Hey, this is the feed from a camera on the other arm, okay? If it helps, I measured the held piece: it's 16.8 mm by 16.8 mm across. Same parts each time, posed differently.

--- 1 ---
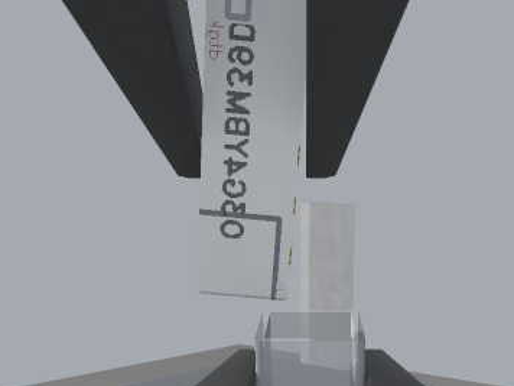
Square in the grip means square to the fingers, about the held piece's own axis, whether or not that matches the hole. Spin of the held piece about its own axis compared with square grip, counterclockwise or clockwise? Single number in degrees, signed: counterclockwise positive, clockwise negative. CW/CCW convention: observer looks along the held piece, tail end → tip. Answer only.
0.0

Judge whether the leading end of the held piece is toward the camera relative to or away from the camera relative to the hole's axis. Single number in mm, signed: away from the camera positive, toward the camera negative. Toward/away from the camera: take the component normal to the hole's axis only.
-6.5
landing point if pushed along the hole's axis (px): (247, 335)
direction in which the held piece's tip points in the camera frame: [-0.10, 0.94, 0.34]

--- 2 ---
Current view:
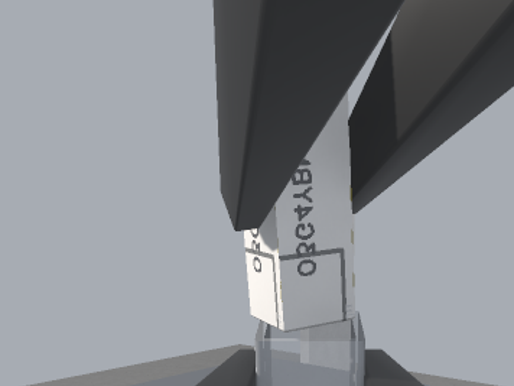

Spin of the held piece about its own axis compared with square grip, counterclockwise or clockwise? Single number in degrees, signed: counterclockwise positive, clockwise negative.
0.4

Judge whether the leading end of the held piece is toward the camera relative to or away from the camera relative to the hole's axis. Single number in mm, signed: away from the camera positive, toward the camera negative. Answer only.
1.6
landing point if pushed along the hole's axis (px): (302, 322)
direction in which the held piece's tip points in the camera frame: [0.05, 0.95, 0.30]

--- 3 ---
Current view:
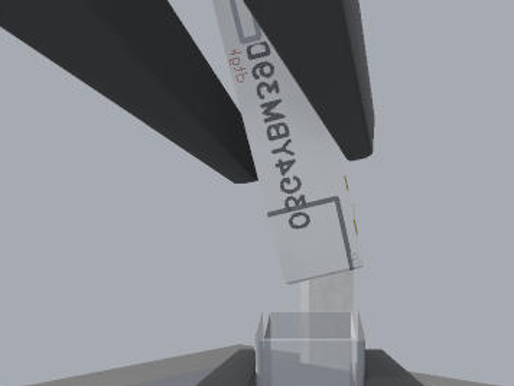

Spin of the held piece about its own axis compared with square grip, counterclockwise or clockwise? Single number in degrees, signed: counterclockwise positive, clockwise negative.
20.9

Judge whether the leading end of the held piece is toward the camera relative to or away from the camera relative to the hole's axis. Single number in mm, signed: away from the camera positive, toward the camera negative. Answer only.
7.5
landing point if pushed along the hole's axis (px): (323, 314)
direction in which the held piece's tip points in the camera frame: [0.23, 0.91, 0.35]

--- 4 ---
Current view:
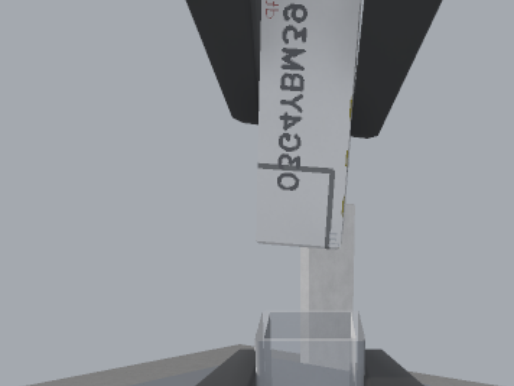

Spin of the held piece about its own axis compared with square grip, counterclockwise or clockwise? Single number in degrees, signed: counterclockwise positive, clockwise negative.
0.5

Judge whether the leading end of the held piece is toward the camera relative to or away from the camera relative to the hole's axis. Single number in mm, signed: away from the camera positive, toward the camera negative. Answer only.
3.3
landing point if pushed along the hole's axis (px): (302, 320)
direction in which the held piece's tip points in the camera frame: [-0.06, 0.92, 0.40]

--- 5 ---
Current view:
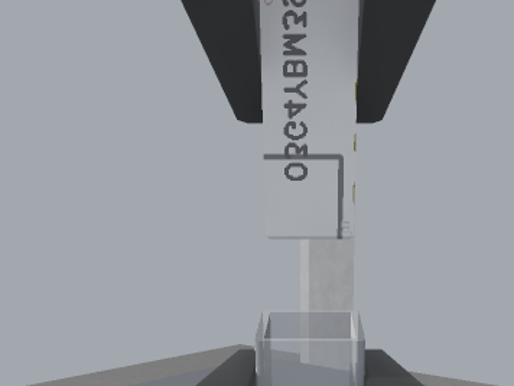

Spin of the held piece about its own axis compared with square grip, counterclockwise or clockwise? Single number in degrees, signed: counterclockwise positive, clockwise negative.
0.0

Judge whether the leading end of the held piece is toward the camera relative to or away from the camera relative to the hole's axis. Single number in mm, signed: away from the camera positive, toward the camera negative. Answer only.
0.0
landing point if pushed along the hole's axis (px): (310, 324)
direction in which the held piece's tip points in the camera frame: [0.00, 0.94, 0.34]
